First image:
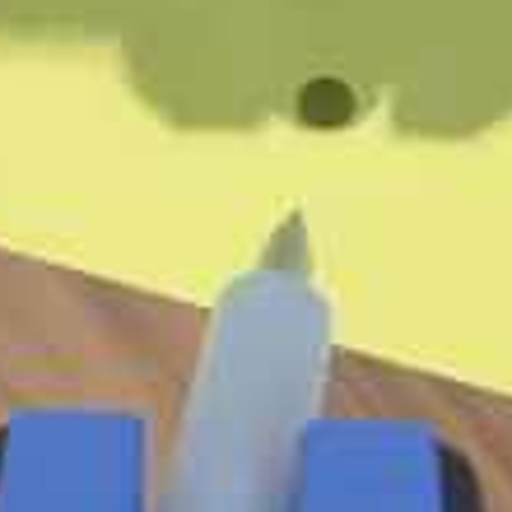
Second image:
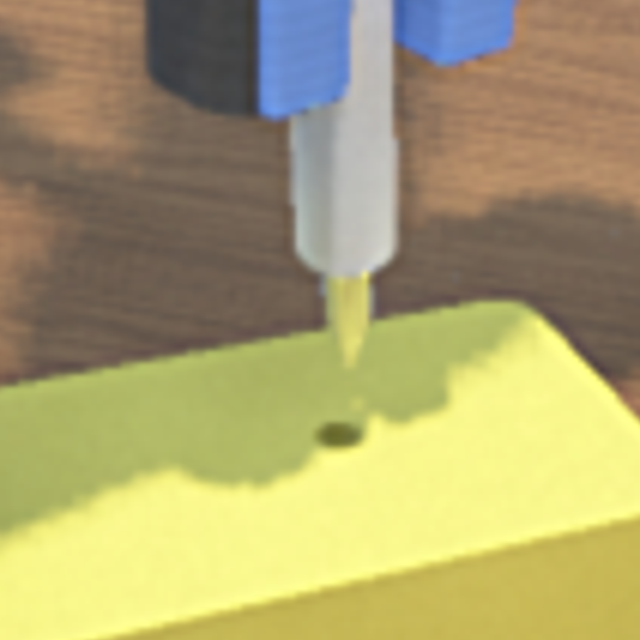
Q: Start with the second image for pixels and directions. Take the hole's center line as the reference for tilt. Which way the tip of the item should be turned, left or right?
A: It should be turned to the left.

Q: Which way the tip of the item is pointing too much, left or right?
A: It points too much to the right.

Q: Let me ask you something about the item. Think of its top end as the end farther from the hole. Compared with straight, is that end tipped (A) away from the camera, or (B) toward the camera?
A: B

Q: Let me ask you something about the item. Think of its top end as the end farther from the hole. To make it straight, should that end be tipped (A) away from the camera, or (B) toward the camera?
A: A

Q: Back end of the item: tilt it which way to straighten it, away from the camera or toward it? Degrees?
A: Away from the camera, 7°

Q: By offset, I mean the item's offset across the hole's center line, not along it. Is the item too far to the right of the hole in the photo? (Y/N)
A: Y

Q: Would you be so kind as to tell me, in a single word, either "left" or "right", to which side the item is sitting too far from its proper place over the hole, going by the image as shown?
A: right

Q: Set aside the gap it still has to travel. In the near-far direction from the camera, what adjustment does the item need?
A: Move it farther from the camera.

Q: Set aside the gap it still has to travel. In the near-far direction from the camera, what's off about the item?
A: It's too near the camera.

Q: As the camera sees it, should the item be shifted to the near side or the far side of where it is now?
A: the far side
